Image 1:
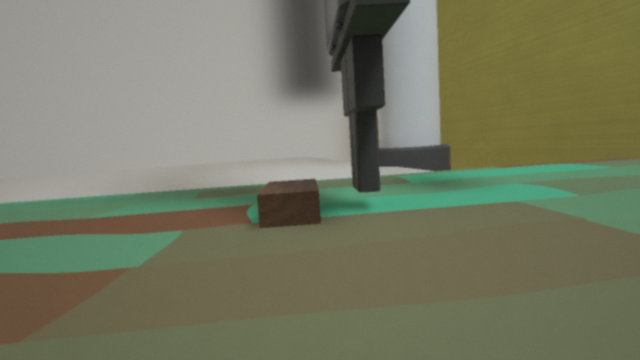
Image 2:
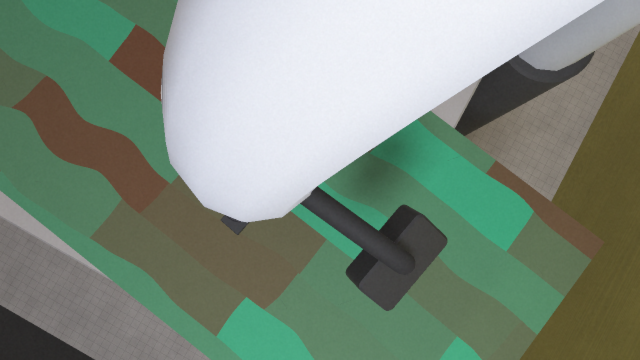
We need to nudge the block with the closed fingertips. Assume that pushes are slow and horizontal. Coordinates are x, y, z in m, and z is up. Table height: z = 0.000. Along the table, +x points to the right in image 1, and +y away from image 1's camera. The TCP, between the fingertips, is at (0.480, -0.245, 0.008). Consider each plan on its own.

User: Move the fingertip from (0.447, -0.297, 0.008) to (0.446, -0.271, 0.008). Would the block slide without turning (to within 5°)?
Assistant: Yes.

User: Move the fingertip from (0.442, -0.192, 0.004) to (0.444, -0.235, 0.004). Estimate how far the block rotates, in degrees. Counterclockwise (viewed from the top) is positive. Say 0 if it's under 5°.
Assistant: 0

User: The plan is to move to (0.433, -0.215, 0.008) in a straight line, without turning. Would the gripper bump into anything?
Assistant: Yes
